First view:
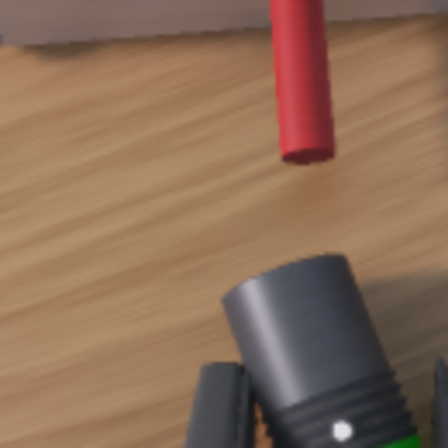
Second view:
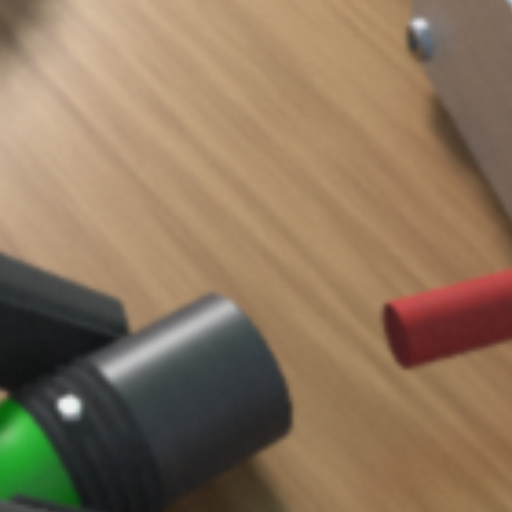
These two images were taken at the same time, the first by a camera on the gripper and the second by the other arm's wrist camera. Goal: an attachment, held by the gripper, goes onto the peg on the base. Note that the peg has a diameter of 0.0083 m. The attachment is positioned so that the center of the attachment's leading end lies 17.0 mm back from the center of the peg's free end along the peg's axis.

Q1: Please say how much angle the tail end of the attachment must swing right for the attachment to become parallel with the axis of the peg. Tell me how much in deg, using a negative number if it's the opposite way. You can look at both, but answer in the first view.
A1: -16
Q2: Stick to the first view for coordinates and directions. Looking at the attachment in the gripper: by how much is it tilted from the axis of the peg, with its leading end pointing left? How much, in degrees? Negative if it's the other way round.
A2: 16
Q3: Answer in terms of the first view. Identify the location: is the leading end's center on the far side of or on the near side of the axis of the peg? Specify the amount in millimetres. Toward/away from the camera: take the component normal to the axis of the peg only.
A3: Far side, 5.7 mm
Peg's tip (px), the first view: [308, 156]
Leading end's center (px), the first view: [283, 278]
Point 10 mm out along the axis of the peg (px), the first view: [314, 222]
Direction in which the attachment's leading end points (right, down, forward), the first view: [-0.35, -0.84, 0.41]
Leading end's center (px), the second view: [246, 365]
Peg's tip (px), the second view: [396, 336]
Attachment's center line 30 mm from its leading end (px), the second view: [34, 482]
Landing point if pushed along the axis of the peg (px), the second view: [375, 329]
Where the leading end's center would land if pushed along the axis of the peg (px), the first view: [275, 169]
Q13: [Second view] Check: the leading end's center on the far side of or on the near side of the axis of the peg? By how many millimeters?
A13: Far side, 7.5 mm
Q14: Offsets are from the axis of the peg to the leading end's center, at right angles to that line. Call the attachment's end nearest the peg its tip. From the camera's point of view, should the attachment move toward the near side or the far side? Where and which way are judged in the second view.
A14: Toward the near side.
